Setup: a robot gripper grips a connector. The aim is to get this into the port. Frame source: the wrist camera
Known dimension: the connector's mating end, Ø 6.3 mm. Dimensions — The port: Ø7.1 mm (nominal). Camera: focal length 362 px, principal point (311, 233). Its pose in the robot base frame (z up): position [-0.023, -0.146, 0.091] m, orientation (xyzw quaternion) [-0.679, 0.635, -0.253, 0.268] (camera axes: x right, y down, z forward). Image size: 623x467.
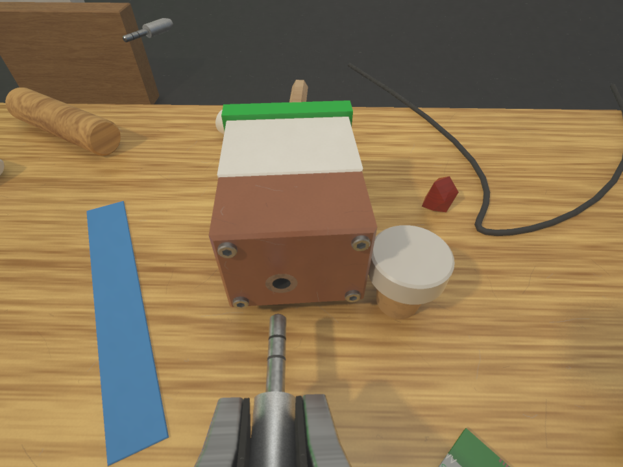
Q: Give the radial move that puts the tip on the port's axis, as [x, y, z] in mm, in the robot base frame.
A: [0.2, -1.7, 5.5]

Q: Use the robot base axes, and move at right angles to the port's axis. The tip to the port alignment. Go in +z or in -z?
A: +z

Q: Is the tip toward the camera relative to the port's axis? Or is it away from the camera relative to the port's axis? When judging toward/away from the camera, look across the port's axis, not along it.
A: away

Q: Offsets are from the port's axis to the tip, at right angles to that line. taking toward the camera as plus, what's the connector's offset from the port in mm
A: -5.6 mm

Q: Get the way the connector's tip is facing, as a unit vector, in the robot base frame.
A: [1.00, 0.09, 0.00]

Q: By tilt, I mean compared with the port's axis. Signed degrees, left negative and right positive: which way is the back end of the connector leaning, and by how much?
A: -2°

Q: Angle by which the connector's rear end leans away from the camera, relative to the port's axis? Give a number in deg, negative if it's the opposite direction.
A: 0
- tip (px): (278, 316)
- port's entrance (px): (281, 283)
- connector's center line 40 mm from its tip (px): (273, 433)
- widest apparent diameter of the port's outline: 18 px
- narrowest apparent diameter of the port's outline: 11 px
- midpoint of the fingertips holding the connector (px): (272, 422)
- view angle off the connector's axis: 59°
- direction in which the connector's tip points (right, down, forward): [-0.03, -0.73, 0.69]
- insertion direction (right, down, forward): [-0.07, -0.73, 0.68]
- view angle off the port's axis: 54°
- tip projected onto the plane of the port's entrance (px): (277, 291)
